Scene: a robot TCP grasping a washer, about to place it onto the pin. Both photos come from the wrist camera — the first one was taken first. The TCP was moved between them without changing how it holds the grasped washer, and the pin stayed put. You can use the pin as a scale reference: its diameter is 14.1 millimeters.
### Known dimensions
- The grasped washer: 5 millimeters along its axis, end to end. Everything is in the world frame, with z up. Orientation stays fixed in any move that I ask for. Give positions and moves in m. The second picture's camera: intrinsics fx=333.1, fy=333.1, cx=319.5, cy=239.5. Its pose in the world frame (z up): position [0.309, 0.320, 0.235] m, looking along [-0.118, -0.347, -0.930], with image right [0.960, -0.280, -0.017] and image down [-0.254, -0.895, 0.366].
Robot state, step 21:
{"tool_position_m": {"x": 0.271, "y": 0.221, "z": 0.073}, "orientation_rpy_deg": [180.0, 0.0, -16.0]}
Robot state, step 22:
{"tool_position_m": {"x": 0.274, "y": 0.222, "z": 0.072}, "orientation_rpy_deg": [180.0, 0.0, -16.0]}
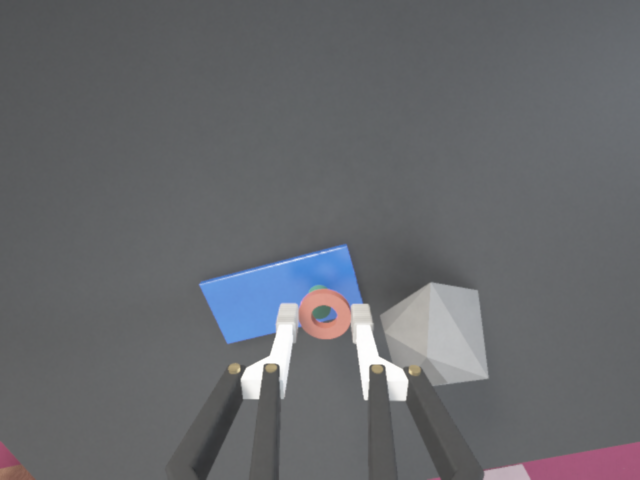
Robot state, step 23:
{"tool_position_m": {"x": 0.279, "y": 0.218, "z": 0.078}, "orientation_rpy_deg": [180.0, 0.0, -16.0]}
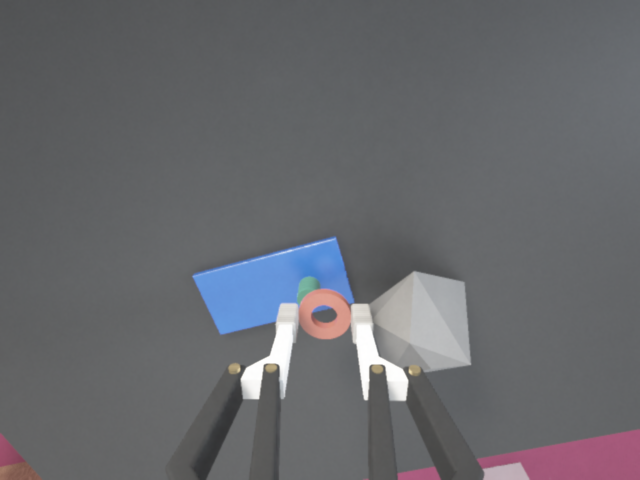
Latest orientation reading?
[180.0, 0.0, -16.0]
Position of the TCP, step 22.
{"x": 0.274, "y": 0.222, "z": 0.072}
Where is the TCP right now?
{"x": 0.279, "y": 0.218, "z": 0.078}
